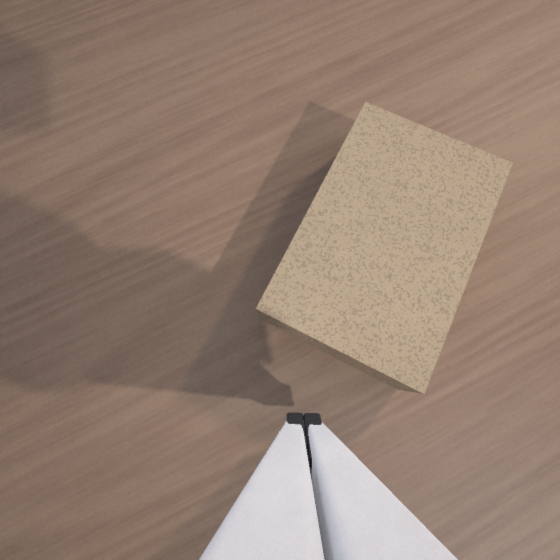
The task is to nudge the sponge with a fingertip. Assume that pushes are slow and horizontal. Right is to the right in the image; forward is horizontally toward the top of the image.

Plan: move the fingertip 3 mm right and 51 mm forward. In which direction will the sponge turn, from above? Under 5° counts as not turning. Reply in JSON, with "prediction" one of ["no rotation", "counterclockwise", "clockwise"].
{"prediction": "clockwise"}
